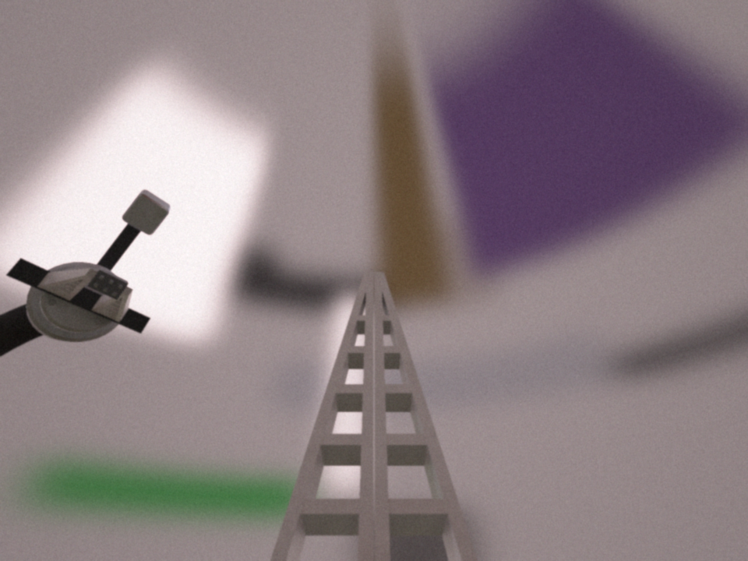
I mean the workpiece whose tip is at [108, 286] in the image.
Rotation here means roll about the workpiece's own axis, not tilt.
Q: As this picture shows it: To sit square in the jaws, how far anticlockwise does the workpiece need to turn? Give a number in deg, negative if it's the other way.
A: 0
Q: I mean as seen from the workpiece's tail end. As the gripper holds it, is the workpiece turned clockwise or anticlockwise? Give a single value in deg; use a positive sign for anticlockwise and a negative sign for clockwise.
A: 0
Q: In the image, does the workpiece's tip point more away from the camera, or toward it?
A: toward
